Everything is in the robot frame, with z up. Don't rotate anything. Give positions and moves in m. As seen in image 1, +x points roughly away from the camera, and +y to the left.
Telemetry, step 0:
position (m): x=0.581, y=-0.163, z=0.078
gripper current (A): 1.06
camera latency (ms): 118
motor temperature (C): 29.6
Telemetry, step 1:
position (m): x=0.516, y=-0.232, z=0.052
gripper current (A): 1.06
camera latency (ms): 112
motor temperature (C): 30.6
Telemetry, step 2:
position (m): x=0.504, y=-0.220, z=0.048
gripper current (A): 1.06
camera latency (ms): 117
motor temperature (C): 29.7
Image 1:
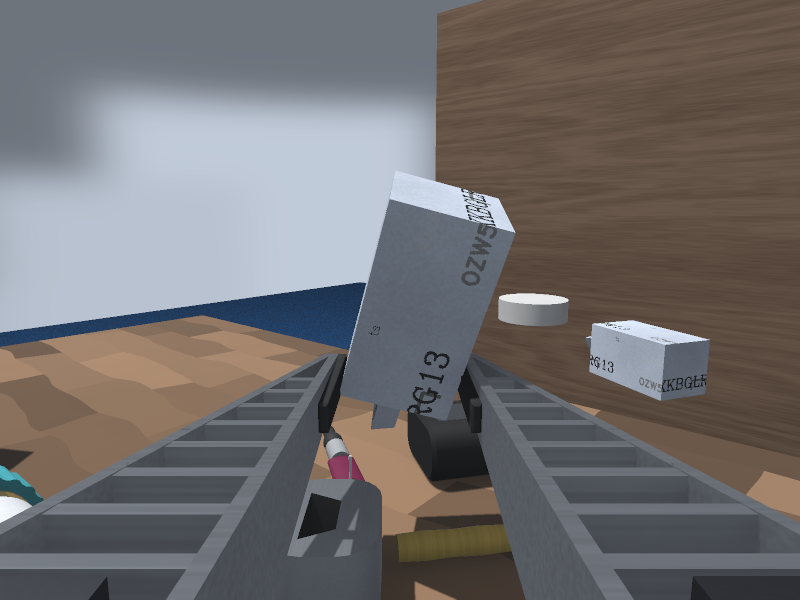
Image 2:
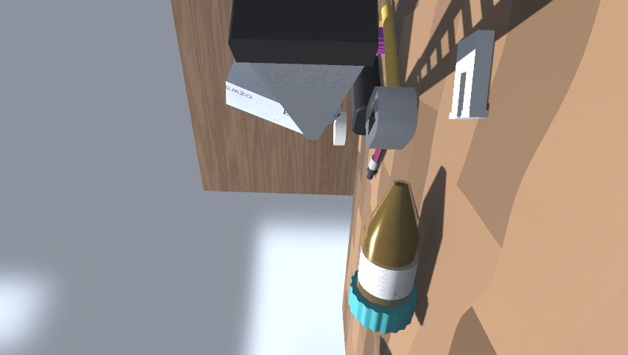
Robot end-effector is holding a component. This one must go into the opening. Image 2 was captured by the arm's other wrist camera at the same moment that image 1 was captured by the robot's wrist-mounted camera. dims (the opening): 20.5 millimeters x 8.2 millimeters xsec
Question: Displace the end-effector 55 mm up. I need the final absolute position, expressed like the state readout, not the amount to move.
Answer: x=0.504, y=-0.220, z=0.103
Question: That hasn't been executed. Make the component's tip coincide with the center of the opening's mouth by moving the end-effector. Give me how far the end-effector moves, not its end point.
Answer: x=-0.025, y=0.014, z=-0.016
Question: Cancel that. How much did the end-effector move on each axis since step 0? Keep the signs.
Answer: x=-0.077, y=-0.057, z=-0.030
